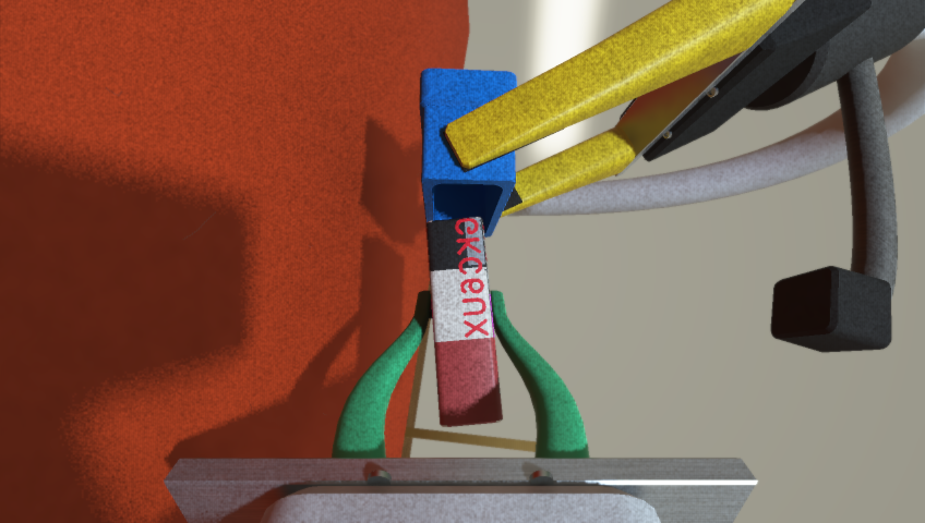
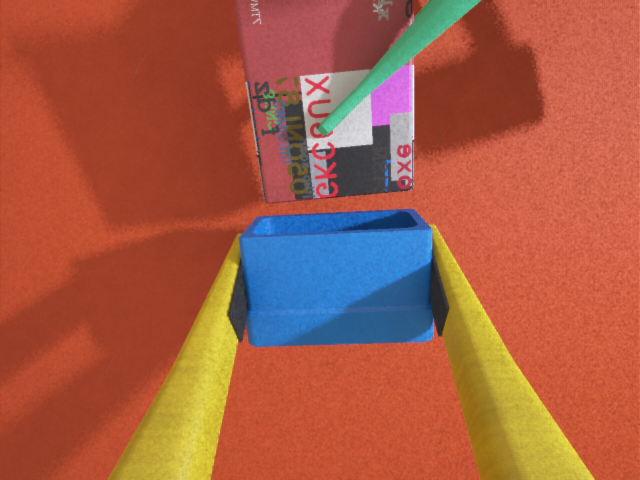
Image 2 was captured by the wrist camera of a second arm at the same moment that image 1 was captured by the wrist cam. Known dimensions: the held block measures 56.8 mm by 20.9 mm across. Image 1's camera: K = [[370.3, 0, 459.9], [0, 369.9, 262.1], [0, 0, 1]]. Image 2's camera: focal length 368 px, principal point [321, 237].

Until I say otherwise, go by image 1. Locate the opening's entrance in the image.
[463, 214]

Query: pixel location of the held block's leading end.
[454, 238]

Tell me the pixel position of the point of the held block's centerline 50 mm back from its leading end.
[464, 356]

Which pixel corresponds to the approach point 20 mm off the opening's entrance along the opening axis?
[463, 257]

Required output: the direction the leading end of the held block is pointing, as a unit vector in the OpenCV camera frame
[-0.09, -0.98, 0.19]

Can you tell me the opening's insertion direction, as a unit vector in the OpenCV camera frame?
[0.00, -0.97, 0.22]

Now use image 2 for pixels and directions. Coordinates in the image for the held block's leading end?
[337, 190]

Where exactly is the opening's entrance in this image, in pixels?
[334, 221]

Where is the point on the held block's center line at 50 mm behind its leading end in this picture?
[326, 51]

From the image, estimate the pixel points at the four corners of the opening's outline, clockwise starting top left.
[263, 217], [407, 210], [420, 227], [249, 235]

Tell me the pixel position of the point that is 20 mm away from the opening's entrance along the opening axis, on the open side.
[331, 171]

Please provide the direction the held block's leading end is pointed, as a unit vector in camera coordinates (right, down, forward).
[0.09, 0.92, 0.38]

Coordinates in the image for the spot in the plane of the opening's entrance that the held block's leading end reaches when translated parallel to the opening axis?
[338, 219]

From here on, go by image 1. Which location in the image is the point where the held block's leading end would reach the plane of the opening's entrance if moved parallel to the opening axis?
[455, 212]

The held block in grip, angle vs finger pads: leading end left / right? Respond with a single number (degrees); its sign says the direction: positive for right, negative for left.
-5

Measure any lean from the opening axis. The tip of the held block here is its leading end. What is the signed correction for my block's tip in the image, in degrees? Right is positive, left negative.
5°

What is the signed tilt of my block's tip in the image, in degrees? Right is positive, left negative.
-5°

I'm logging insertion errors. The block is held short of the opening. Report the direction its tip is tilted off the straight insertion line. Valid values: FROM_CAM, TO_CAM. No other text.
TO_CAM

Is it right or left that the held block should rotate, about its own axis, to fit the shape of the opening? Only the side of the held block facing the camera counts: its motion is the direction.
right

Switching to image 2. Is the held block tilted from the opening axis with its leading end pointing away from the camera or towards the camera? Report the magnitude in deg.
away, 5 degrees

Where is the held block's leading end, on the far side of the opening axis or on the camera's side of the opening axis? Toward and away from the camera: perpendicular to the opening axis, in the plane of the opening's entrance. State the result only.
far side
